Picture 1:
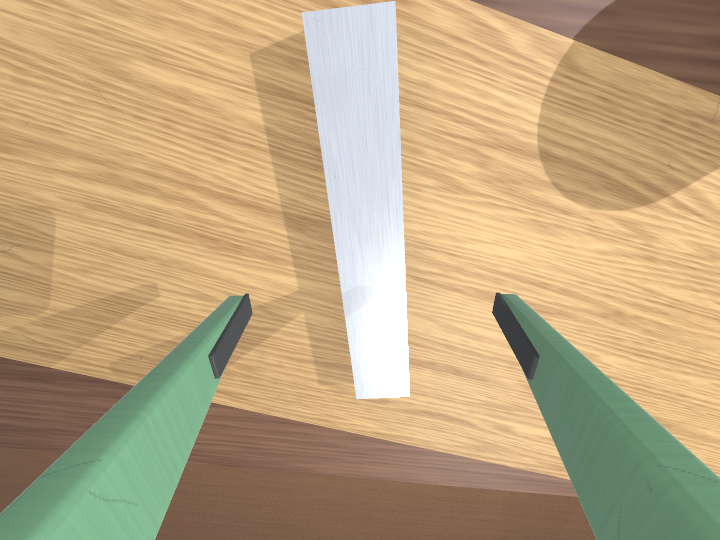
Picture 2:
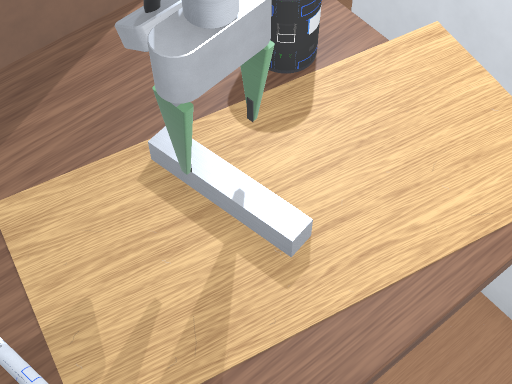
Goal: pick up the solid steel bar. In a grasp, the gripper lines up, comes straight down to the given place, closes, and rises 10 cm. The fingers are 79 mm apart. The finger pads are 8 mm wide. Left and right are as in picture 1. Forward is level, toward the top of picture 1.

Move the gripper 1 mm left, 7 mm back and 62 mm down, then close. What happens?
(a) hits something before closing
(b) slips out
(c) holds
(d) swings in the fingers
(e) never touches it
c

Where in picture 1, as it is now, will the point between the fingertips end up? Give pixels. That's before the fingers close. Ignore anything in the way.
[369, 244]
